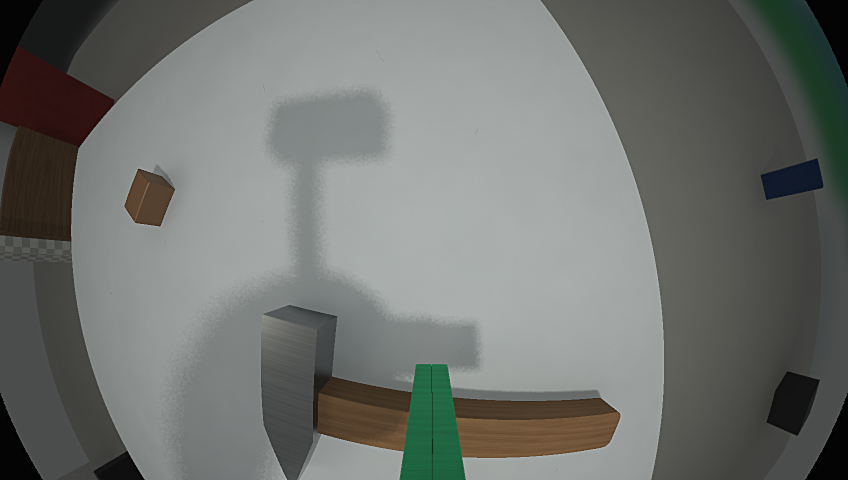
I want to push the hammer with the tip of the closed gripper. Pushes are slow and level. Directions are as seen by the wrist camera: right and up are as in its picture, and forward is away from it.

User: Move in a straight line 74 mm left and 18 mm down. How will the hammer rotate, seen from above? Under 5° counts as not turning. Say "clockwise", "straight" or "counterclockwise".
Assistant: counterclockwise

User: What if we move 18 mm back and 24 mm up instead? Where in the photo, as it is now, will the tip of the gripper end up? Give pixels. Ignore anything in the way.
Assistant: [434, 333]

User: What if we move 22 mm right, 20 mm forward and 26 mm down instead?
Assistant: [470, 392]

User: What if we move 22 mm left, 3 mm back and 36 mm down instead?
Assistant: [385, 433]
